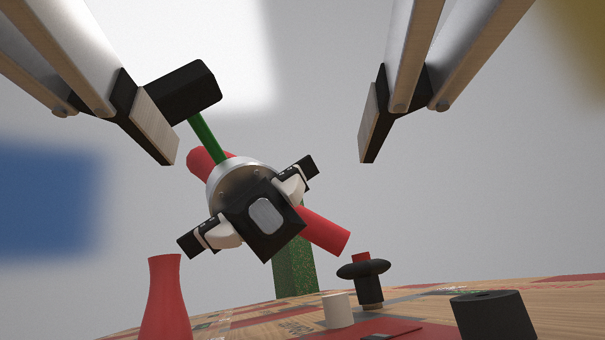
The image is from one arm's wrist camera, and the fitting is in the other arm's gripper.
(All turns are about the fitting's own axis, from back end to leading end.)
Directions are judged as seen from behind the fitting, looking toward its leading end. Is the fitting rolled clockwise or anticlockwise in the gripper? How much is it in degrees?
6 degrees clockwise

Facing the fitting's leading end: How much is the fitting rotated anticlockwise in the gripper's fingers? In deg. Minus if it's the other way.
6

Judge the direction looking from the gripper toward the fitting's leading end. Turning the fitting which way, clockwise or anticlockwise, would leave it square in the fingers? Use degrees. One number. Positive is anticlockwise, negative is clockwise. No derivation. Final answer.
6
